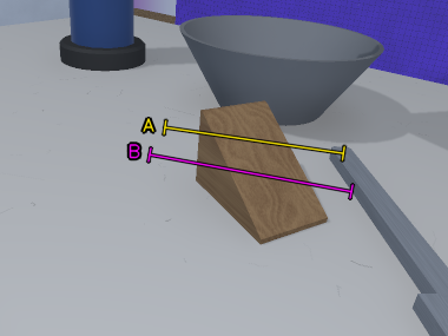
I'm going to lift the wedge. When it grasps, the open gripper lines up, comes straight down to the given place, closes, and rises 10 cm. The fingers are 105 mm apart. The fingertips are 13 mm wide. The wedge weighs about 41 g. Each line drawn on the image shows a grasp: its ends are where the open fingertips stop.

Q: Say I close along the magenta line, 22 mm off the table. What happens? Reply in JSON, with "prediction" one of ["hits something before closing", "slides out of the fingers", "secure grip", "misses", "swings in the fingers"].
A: {"prediction": "slides out of the fingers"}
